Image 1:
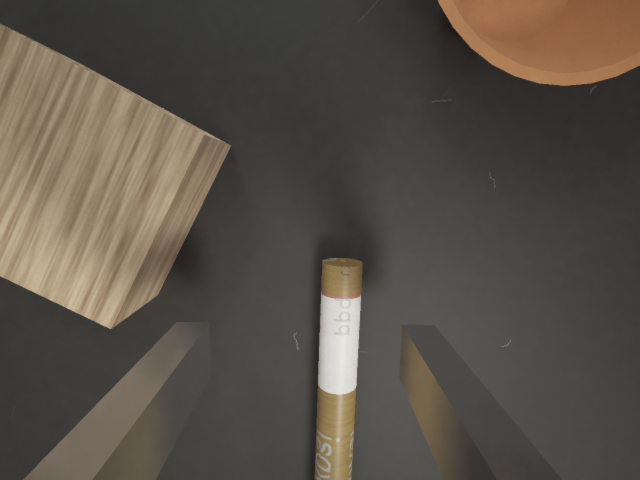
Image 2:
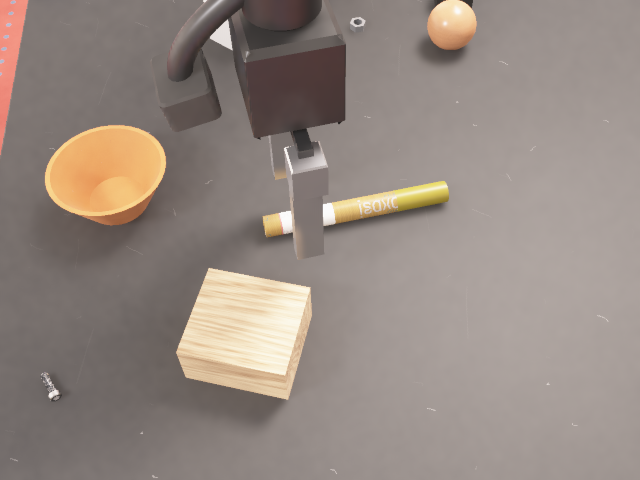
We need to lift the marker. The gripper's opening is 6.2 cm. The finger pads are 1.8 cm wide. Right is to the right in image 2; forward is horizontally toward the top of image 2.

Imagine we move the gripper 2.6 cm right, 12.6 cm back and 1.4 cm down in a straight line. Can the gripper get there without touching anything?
No.
